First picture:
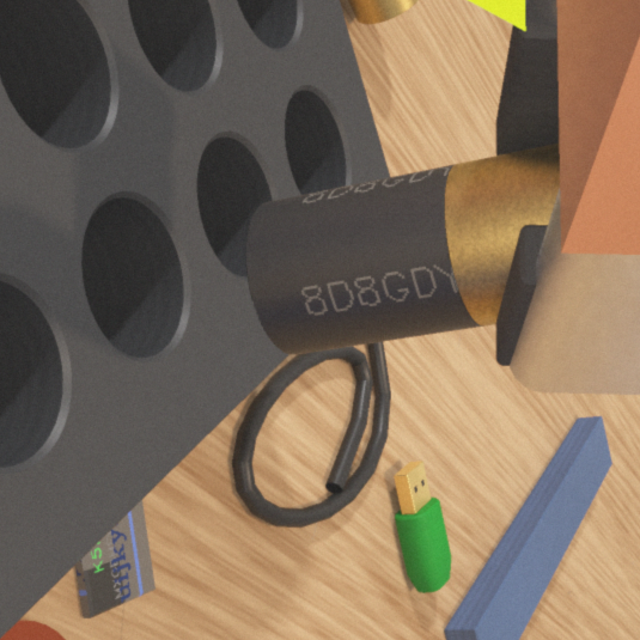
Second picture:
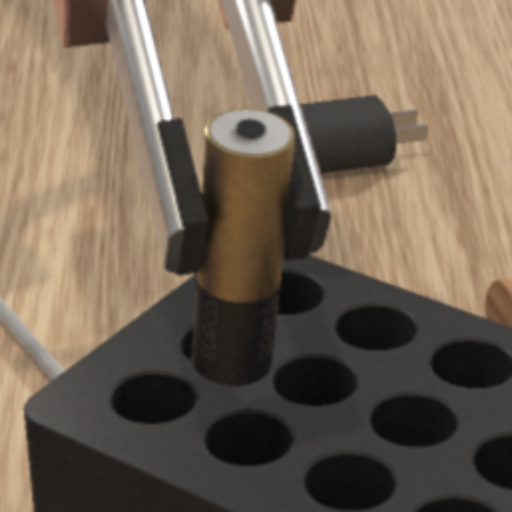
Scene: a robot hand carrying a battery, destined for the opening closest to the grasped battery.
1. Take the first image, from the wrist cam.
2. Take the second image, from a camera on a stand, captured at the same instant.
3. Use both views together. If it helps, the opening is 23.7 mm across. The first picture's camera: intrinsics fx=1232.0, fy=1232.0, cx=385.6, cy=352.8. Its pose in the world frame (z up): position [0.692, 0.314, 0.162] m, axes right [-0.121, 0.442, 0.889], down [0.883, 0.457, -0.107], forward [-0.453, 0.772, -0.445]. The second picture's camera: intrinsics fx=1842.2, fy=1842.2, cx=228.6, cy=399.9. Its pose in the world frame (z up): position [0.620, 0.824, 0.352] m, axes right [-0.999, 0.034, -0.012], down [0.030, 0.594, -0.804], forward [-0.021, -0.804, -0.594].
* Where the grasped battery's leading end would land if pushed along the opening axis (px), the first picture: [133, 301]

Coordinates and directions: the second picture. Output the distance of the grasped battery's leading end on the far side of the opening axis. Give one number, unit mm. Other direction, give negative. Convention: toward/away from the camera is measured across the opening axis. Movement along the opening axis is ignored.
-0.2

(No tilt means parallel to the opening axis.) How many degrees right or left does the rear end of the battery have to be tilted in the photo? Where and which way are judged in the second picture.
4° left.

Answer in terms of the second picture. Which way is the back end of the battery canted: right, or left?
It's canted right.
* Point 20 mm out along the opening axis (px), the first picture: [254, 257]
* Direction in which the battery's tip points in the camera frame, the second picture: [-0.06, 0.76, 0.65]
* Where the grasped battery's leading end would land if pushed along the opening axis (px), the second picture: [232, 437]

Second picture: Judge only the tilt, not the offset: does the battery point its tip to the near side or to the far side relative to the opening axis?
Far side

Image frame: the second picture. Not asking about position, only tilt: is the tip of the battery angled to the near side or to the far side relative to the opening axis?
Far side
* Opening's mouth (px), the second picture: [248, 436]
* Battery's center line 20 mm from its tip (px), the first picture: [418, 254]
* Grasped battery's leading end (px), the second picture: [231, 361]
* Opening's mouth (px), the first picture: [139, 276]
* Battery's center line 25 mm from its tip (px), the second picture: [238, 284]
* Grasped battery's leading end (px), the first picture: [280, 278]
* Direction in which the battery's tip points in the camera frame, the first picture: [-0.93, 0.14, 0.35]
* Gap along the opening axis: 25.0 mm
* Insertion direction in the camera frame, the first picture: [-0.89, 0.11, 0.45]
